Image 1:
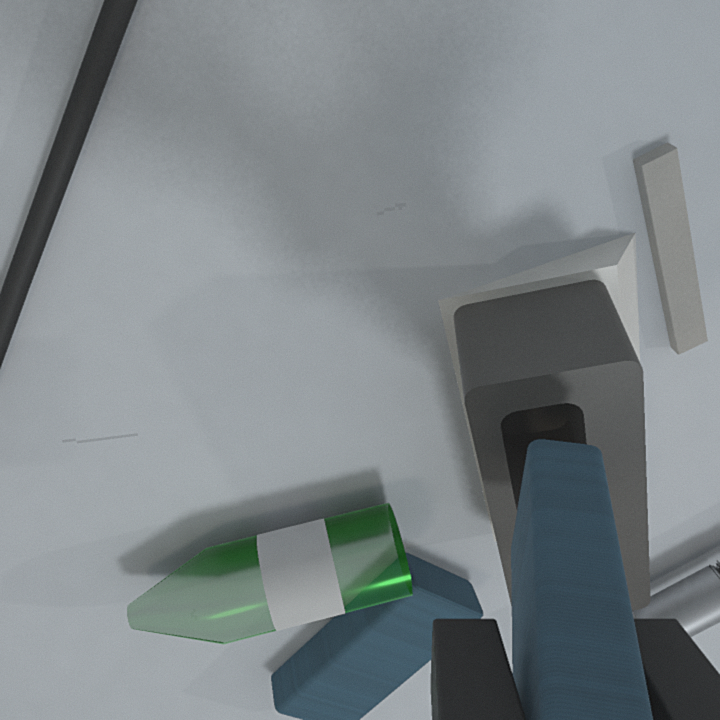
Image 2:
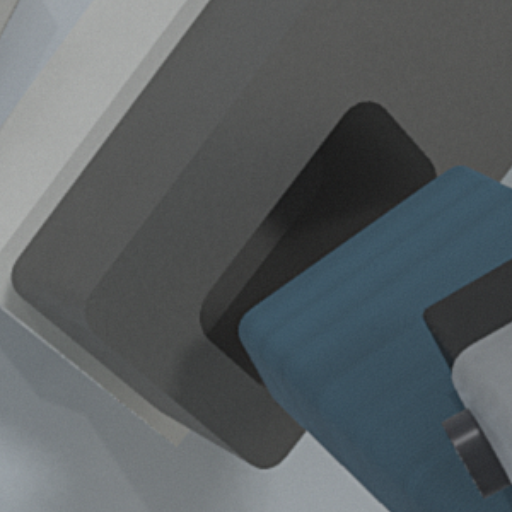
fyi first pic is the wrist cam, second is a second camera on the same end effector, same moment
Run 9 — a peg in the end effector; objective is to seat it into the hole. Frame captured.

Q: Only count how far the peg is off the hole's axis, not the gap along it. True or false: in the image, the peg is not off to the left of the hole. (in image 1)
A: False
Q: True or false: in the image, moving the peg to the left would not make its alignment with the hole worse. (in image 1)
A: False
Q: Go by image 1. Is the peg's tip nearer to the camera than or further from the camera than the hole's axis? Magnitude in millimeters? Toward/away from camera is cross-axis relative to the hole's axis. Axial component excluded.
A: 2.6 mm nearer
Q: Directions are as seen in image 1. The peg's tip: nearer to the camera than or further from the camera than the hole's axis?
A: nearer
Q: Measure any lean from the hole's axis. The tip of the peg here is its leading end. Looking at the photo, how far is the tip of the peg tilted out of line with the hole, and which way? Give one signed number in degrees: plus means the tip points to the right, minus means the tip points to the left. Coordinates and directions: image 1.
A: 5°
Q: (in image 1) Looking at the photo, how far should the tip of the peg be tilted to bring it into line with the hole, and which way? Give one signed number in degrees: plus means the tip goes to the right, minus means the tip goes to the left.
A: -5°
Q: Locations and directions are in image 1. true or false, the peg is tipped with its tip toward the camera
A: false
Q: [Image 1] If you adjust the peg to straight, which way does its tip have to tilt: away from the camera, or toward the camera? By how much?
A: Toward the camera, 10 degrees
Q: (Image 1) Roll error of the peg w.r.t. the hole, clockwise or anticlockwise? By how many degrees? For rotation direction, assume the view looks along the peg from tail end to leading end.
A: 15° clockwise
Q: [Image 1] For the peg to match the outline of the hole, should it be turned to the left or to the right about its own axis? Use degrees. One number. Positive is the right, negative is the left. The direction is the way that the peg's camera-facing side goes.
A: -15
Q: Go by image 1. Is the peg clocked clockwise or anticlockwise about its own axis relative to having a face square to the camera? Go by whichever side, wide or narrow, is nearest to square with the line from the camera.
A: clockwise
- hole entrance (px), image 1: [548, 464]
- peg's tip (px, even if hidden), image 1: [554, 502]
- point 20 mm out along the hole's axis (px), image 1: [567, 543]
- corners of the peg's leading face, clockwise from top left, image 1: [532, 438], [600, 446], [574, 560], [512, 552]
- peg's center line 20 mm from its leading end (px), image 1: [560, 580]
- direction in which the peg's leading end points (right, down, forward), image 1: [0.18, -0.49, 0.86]
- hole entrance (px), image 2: [320, 249]
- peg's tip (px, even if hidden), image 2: [367, 286]
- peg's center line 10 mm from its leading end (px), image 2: [415, 320]
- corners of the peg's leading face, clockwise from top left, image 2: [236, 322], [461, 162], [494, 253], [280, 403]
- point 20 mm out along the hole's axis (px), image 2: [420, 272]
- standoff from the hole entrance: 12.3 mm
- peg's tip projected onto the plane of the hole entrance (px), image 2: [310, 271]
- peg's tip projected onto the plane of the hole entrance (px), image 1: [542, 456]
